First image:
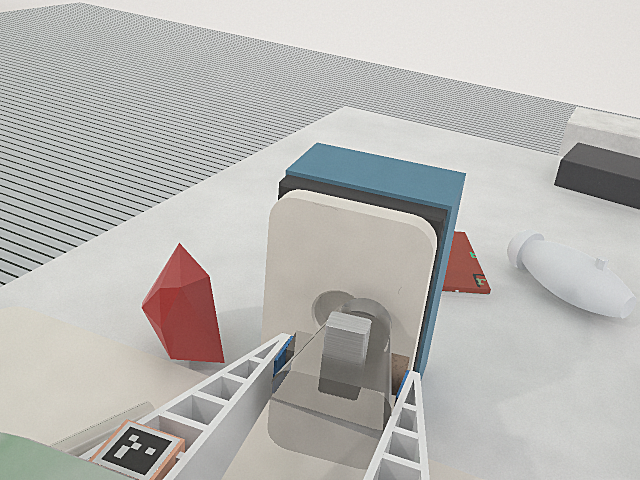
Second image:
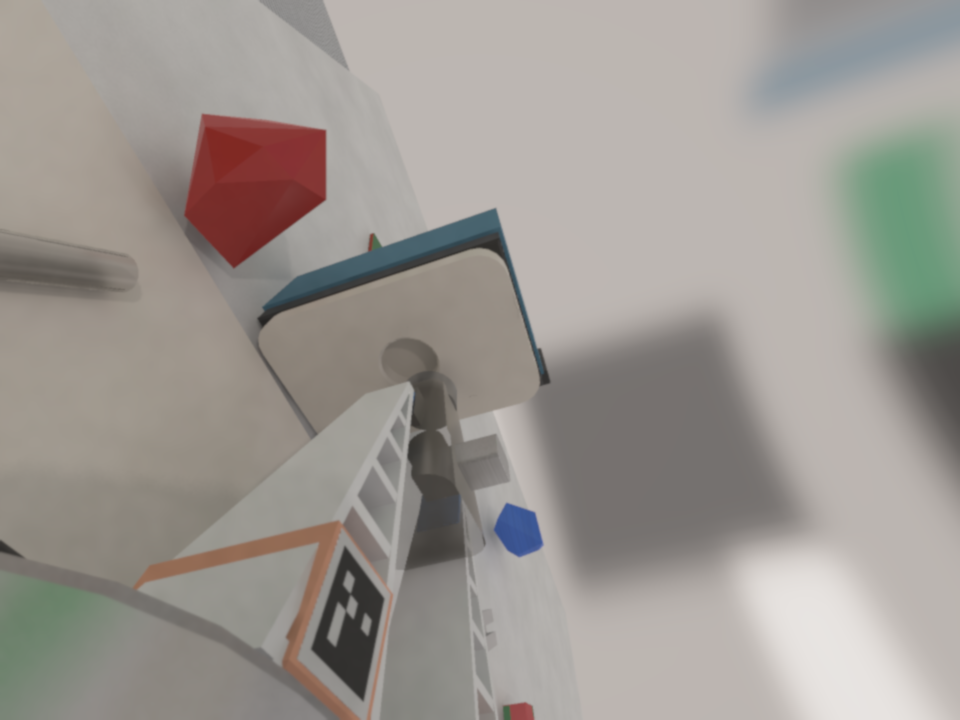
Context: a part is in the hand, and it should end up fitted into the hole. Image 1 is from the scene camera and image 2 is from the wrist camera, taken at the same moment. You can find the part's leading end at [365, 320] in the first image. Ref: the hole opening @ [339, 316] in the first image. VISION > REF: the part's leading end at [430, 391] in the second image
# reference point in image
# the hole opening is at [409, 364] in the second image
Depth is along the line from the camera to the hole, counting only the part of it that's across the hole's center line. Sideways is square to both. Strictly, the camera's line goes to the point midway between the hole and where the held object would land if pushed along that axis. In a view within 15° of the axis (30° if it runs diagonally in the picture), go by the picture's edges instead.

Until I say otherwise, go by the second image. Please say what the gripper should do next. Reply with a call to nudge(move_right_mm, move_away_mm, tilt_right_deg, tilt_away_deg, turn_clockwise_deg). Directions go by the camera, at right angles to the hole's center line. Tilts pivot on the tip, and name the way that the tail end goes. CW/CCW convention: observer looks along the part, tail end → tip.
nudge(-9.6, -6.9, -2, -3, 0)
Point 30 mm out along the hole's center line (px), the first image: [313, 361]
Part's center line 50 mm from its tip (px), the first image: [332, 407]
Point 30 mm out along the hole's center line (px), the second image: [395, 415]
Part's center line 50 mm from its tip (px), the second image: [417, 506]
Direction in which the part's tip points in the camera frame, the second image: [-0.03, -0.56, 0.83]
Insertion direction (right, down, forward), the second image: [-0.01, -0.50, 0.86]
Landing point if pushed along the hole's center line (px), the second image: [431, 385]
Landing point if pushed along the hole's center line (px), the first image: [368, 314]
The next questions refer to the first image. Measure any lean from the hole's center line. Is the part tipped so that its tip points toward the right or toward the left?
Its tip points toward the left.
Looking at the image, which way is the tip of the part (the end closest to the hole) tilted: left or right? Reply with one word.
left
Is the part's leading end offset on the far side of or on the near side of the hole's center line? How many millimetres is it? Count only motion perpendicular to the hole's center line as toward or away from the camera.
Near side, 7 mm
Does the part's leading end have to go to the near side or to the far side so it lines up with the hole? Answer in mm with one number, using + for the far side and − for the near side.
7
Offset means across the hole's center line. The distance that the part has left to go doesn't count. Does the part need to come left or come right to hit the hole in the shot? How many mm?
Left, 9 mm
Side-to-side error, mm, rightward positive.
9 mm
